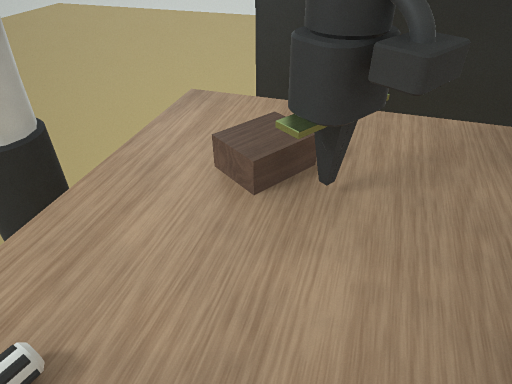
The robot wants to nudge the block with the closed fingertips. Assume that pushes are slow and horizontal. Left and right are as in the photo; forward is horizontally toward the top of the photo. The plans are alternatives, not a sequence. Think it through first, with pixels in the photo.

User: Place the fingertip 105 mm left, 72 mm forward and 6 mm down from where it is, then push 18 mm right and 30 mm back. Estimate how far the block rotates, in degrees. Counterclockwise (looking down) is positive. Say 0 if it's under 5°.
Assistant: Center of mass: [265, 150]
Path: [216, 148] to [231, 163]
Looking along the push, its line passes 32 mm right of the center of mass.
Pushing on the right turns it counterclockwise.
Answer: 22

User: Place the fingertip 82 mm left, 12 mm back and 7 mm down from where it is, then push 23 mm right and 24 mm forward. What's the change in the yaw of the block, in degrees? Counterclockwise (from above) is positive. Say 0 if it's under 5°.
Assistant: Center of mass: [265, 150]
Path: [234, 196] to [260, 181]
Looking along the push, its line passes 22 mm right of the center of mass.
Pushing on the right turns it counterclockwise.
Answer: 8
